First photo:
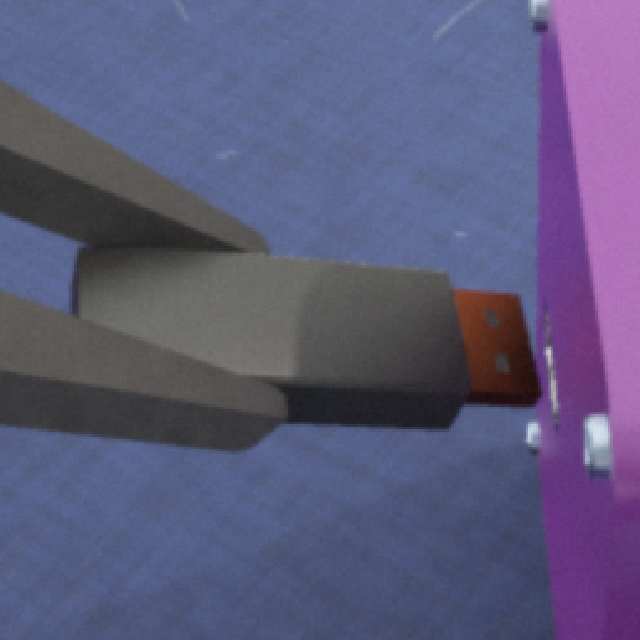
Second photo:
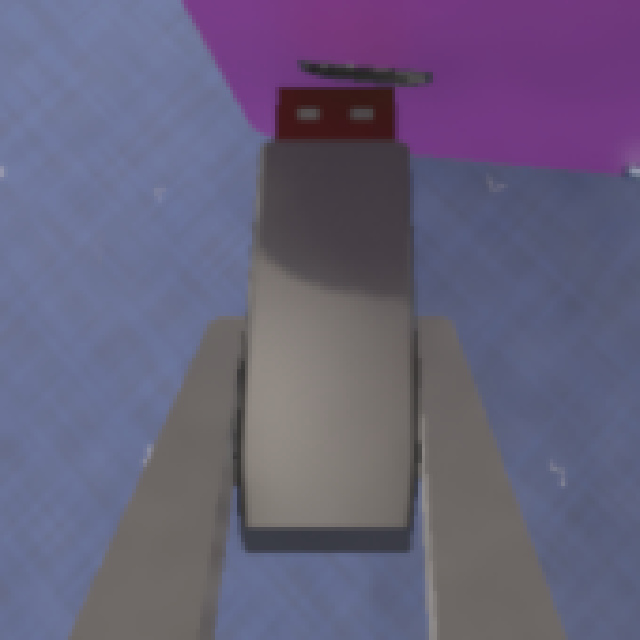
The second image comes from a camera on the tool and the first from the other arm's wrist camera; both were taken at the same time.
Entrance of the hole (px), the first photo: (551, 370)
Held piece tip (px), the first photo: (525, 355)
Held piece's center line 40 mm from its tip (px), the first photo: (165, 330)
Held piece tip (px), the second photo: (336, 96)
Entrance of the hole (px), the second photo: (365, 74)
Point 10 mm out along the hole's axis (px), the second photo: (356, 156)
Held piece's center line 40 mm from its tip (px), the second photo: (329, 438)
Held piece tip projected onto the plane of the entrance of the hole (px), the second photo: (339, 75)
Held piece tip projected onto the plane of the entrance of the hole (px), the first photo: (548, 353)

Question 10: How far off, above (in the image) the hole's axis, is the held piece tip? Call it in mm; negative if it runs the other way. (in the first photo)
2

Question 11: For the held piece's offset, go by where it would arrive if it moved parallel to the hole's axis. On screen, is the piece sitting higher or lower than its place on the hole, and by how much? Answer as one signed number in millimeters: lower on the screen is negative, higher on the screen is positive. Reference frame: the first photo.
+2 mm

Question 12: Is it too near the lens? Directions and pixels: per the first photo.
No

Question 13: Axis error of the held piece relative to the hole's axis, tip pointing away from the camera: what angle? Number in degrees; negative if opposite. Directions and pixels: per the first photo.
21

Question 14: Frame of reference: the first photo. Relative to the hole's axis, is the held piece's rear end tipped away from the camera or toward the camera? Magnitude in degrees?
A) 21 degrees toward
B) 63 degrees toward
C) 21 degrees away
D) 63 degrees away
A

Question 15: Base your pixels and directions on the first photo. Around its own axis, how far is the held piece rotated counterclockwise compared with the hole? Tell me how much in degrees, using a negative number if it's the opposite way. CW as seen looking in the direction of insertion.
-2

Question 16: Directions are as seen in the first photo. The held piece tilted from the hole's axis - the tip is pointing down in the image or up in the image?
Down

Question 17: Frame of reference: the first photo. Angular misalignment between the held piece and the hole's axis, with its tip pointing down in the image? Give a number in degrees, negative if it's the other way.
7

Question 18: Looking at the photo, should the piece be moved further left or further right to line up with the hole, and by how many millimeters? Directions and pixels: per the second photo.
Further right, 3 mm
